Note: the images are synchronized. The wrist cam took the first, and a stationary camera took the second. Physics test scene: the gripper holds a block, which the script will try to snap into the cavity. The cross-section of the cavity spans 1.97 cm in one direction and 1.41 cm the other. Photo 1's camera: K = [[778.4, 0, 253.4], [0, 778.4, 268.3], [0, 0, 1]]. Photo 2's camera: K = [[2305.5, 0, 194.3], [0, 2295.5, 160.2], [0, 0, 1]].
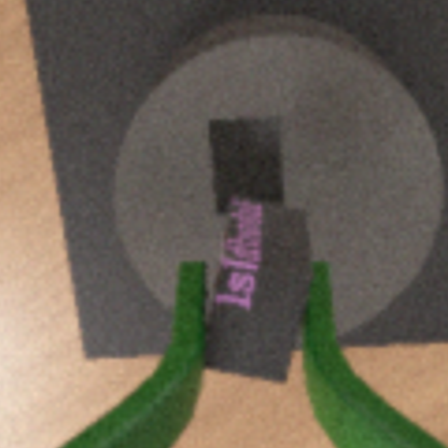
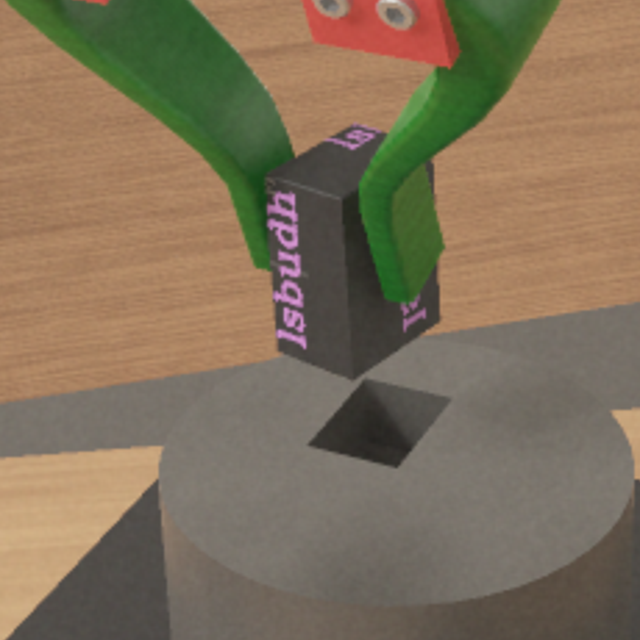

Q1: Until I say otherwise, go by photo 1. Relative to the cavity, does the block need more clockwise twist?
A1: No.
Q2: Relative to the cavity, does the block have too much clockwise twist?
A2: Yes.
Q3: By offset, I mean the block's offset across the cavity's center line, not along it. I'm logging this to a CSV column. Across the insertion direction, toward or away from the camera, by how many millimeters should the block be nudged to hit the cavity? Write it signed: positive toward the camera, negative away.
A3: 9.4
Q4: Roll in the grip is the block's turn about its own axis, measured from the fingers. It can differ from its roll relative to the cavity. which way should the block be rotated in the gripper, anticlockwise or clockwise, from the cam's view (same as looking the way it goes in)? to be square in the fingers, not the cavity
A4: anticlockwise
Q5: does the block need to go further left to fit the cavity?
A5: yes
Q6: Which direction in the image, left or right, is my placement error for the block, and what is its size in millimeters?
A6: Right, 2.2 mm
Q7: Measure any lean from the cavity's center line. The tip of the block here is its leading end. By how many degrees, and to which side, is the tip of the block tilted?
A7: 2° to the right
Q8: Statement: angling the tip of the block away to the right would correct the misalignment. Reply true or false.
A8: false
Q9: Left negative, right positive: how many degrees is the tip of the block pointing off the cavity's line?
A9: 2°
